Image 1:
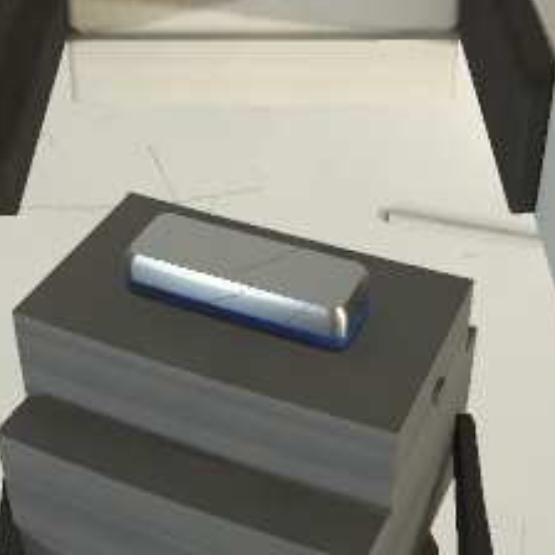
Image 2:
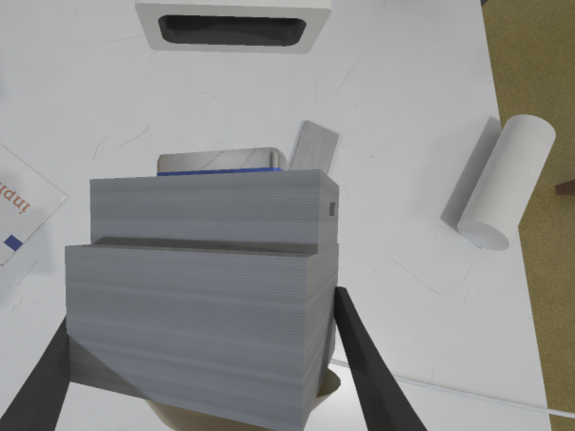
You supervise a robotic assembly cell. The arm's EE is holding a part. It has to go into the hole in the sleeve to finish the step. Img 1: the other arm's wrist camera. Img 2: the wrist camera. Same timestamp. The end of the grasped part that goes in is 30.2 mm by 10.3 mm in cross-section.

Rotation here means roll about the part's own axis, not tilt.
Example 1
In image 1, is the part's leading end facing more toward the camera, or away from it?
Toward
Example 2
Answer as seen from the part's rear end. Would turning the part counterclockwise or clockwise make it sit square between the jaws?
Clockwise
